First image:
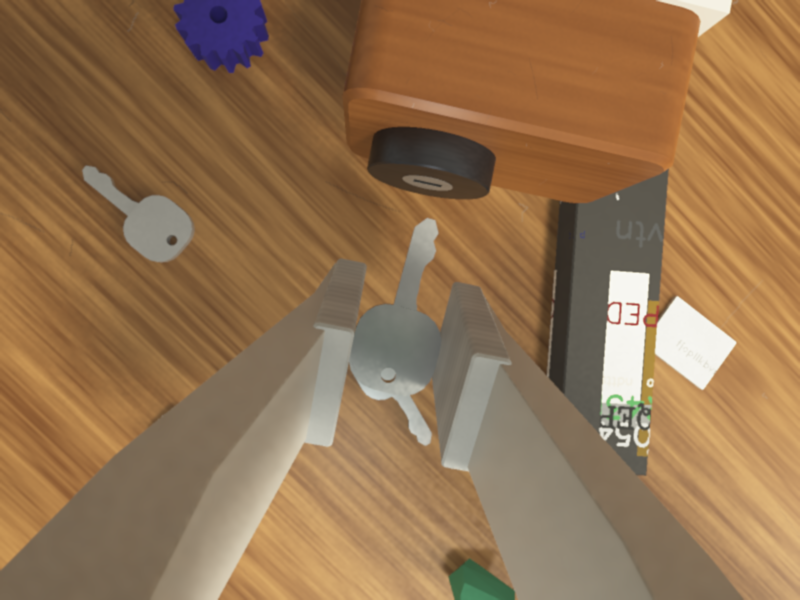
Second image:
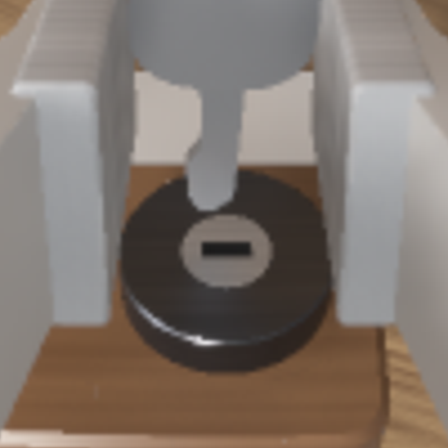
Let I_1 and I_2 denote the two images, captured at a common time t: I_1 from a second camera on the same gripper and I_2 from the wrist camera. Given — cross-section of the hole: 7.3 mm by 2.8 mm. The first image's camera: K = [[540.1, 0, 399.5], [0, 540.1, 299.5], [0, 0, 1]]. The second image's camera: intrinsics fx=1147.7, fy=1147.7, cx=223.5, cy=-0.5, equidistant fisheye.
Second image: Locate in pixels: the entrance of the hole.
x=226, y=250
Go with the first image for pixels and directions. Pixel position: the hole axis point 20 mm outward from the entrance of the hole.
x=412, y=260
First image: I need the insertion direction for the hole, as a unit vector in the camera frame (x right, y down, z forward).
[0.19, -0.98, 0.01]
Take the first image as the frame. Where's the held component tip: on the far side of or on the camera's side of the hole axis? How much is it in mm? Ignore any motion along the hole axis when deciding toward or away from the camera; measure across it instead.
2.2 mm to the far side
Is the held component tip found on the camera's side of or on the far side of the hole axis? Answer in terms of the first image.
Far side
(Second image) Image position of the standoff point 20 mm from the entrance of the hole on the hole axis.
x=226, y=162
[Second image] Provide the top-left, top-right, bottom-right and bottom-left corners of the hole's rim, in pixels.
x=201, y=242, x=251, y=242, x=252, y=258, x=201, y=258
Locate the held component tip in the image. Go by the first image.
x=430, y=219
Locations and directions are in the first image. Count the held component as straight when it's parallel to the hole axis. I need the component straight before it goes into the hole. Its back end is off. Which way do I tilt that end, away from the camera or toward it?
Toward the camera.
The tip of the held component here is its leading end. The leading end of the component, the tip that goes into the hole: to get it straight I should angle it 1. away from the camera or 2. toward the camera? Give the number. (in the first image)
1
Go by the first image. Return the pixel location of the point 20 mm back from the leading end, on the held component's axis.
x=410, y=294
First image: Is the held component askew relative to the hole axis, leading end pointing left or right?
Right
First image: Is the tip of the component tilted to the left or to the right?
The tip is tilted to the right.
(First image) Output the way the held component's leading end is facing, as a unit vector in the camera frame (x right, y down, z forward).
[0.26, -0.96, -0.05]
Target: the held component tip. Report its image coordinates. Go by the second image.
x=206, y=203
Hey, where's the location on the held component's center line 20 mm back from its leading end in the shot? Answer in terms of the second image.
x=216, y=101
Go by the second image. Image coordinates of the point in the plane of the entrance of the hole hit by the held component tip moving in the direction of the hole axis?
x=207, y=239
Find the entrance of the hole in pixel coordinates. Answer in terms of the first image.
x=427, y=183
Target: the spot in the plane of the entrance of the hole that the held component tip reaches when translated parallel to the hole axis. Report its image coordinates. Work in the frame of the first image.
x=437, y=187
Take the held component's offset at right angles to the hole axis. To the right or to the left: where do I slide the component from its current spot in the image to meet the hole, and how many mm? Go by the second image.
To the right, 2.8 mm
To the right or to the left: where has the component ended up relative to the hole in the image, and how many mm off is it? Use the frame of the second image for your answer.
To the left, 2.8 mm
